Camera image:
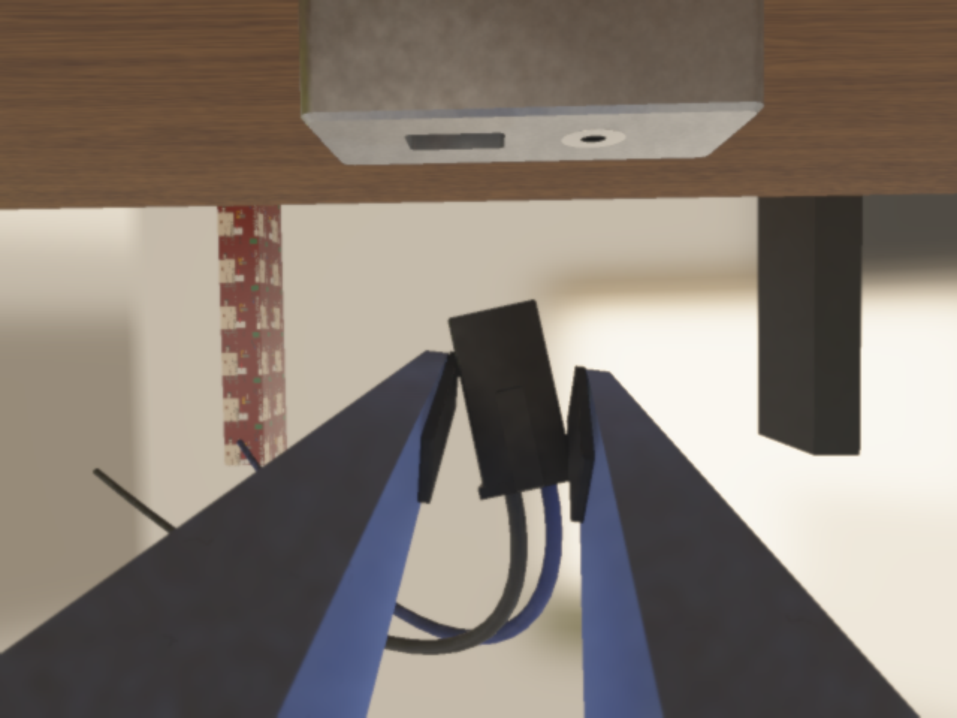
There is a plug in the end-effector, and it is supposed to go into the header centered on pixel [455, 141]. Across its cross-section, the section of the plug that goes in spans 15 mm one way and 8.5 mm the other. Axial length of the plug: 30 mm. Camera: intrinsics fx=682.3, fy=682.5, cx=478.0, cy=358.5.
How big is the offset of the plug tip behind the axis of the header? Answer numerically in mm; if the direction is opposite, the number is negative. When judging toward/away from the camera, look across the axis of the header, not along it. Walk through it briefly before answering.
Tip at (492, 312), header at (455, 141)
Gap along the axis ≈ 27.0 mm
Pushed straight in, it lands at (490, 151)
Its miss has a component of 10.3 px away from the viewer
Scale that way ≈ 1.66 px/mm
Offset = 10.3 / 1.66 = 6.2 mm
Answer: 6.2
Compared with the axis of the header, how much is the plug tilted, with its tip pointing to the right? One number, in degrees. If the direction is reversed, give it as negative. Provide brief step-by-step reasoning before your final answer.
Tip at (492, 312)
20 mm back along its center line: (517, 428)
If it were straight, that would be at (493, 429)
The difference has a component of 22.9 px to the right
At about 5.92 px/mm, that's 22.9 / 5.92 = 3.9 mm
Its tail end leans asin(3.9 / 20) = 11° that way, so its tip points to the left
Answer: -11
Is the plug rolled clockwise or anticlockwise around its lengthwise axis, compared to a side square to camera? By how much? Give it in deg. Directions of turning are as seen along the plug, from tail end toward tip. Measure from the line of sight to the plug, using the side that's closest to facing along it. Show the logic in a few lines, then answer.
Across its tip, its midline runs from (449, 321) to (535, 302)
Square to the camera, that would run from (449, 321) to (535, 302)
So it's rolled about 0°
Answer: 0°
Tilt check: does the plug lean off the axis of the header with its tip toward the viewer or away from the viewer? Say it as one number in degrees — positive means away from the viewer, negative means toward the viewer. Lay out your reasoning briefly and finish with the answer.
If it were straight, the plug would be seen about 88° from end-on
It's seen about 80° from end-on
Its tail end leans 88 - 80 = 8° toward the viewer, so its tip points away from the viewer
Answer: 8
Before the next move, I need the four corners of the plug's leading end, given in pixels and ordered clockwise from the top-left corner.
(446, 317), (536, 298), (534, 307), (451, 325)
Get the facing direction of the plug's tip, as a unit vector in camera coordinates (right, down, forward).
[-0.21, -0.97, 0.11]
